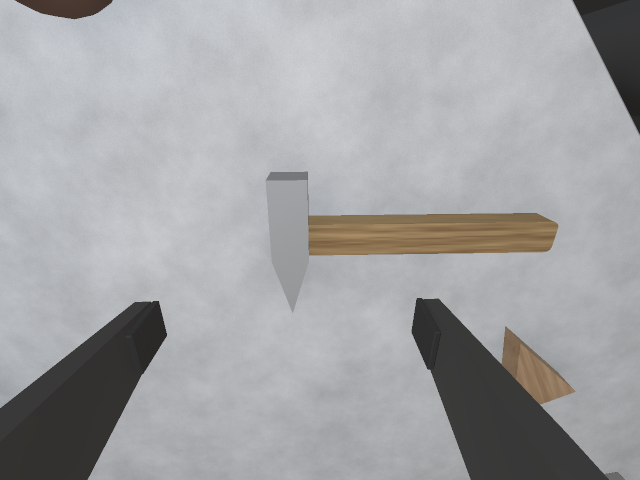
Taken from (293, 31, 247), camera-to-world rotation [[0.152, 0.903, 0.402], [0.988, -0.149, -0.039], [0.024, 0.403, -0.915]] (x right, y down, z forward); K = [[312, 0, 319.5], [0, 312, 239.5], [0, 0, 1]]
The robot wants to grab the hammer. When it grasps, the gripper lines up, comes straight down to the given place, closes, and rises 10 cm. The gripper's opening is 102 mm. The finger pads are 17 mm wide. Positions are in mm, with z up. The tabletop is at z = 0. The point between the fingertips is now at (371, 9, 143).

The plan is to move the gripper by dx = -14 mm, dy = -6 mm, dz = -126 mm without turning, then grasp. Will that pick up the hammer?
Yes.

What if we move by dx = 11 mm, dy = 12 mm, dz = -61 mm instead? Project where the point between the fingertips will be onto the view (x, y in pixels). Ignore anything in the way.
(320, 265)

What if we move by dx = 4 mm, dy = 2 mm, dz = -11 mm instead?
(297, 307)
